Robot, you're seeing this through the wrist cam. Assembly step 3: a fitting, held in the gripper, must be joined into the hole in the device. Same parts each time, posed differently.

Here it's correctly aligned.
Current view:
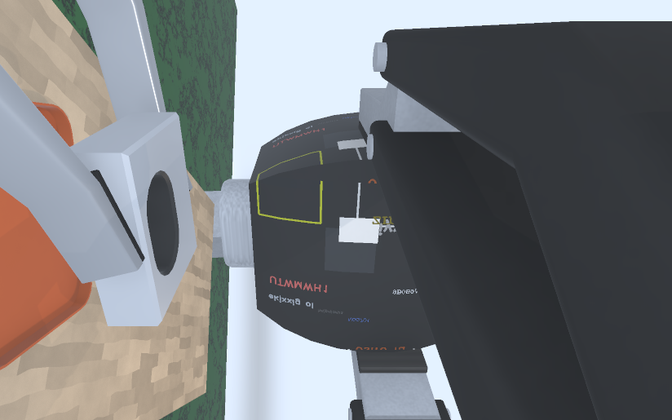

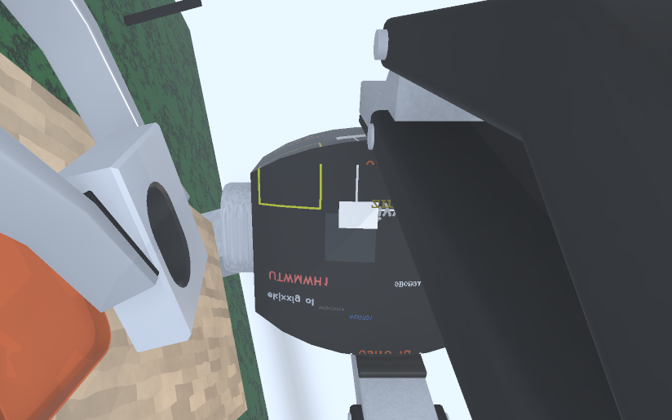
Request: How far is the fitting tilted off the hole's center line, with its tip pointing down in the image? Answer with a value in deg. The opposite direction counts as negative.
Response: -13

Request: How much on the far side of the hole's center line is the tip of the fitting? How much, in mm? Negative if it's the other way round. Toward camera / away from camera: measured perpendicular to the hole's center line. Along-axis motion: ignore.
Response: 5.0

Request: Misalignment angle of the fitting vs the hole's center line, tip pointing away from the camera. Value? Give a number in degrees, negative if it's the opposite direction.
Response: 1
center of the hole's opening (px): [170, 235]
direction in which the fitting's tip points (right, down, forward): [-1.00, 0.00, 0.00]
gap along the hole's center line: 15.6 mm

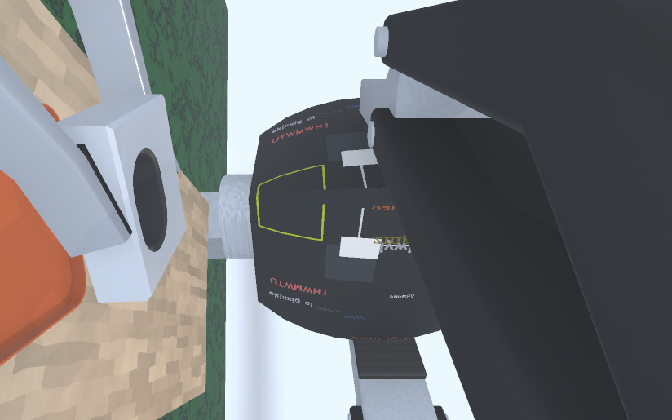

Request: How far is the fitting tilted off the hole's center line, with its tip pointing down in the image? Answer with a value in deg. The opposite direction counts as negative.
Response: -2

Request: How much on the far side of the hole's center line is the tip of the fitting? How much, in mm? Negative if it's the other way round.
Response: -3.8

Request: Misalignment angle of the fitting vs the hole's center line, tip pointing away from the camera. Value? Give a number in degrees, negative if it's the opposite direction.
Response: 0
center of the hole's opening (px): [152, 201]
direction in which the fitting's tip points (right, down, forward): [-1.00, -0.01, -0.01]
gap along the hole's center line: 23.6 mm

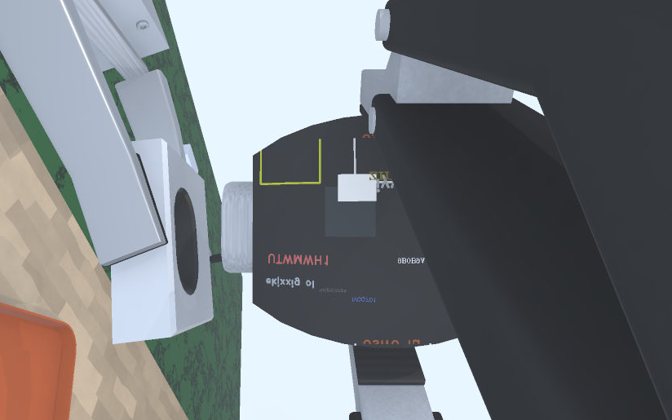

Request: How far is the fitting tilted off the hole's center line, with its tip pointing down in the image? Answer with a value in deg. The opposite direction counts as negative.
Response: -7

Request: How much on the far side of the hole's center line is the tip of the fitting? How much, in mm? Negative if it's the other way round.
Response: -0.8

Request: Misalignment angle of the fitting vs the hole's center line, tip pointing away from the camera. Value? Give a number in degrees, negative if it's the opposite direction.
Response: 1
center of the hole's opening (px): [187, 240]
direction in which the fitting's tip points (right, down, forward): [-1.00, 0.00, 0.00]
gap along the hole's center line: 12.7 mm

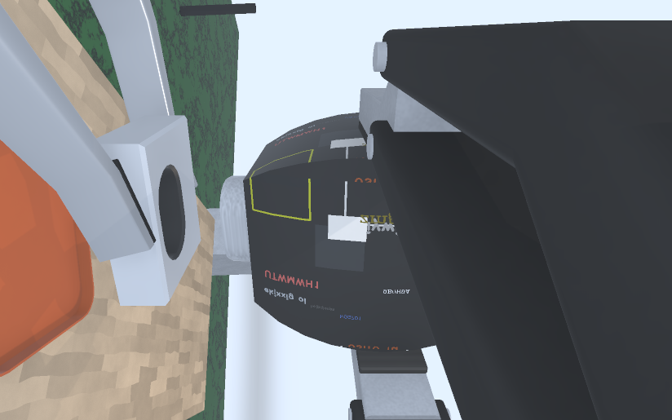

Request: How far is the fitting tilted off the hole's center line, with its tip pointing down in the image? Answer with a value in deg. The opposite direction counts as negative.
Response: -2

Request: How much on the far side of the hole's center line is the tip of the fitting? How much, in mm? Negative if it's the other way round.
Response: -8.1

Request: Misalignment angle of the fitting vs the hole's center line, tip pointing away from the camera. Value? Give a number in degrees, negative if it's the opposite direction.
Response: 6
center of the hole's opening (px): [173, 212]
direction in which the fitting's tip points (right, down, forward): [-0.99, -0.03, 0.10]
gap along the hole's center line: 20.7 mm

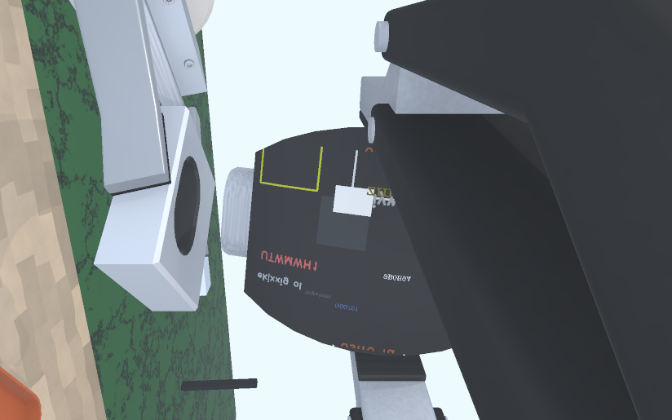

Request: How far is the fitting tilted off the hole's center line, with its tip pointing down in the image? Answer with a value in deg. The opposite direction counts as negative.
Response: -7

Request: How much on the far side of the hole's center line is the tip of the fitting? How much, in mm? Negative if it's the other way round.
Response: -1.6

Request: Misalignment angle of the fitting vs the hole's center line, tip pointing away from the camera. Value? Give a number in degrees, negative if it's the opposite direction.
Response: 4
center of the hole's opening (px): [188, 204]
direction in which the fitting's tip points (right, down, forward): [-0.99, -0.11, 0.07]
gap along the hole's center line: 13.5 mm

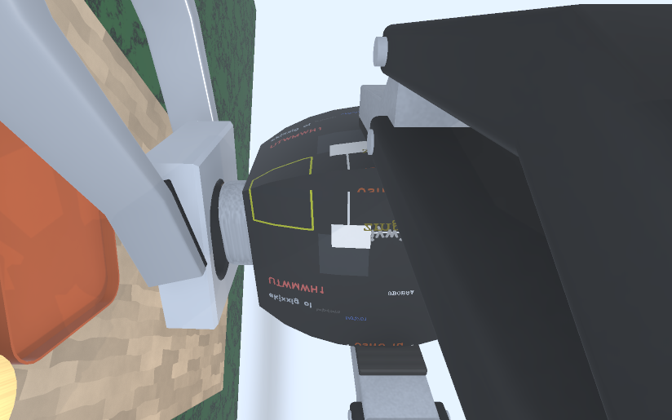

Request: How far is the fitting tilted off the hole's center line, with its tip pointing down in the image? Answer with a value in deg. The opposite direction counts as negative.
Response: 2

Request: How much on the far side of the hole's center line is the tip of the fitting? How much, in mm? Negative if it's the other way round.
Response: -0.9

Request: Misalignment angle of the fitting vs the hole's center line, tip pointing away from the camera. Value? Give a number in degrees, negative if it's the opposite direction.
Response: 2
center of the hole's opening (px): [221, 230]
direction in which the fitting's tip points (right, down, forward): [-1.00, 0.02, 0.07]
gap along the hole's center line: 2.4 mm

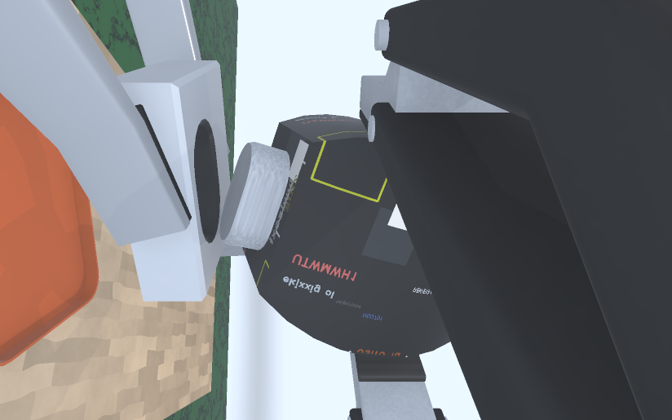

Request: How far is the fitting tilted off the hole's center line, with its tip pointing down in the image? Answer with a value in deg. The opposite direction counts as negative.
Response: -14

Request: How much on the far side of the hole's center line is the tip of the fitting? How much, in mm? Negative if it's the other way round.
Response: -0.8

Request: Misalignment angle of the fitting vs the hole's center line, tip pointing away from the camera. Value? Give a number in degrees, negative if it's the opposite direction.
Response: -23
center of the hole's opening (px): [208, 182]
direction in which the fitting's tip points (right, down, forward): [-0.90, -0.23, -0.38]
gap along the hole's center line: 7.0 mm
